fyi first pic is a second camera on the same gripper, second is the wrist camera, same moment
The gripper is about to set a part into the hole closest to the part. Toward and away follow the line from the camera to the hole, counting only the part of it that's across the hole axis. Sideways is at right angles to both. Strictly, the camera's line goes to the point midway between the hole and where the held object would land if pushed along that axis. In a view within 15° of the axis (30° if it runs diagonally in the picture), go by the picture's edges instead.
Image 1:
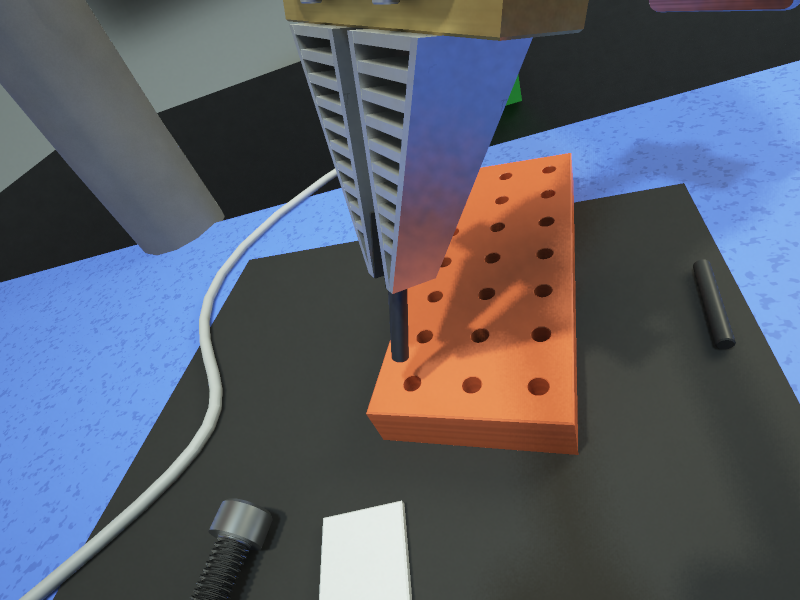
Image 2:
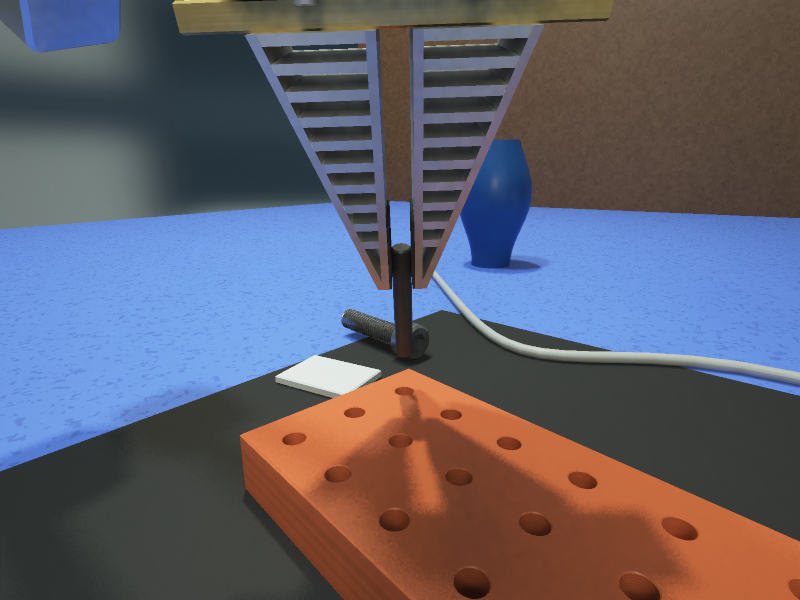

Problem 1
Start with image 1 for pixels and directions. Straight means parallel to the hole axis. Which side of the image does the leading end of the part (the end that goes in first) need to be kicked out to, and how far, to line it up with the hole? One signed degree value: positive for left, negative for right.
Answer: -18°

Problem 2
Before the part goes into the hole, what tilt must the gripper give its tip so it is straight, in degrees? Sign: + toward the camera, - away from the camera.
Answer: -3°

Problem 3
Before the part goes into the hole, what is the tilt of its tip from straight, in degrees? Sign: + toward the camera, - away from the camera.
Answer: +3°

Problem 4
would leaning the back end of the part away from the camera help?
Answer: no
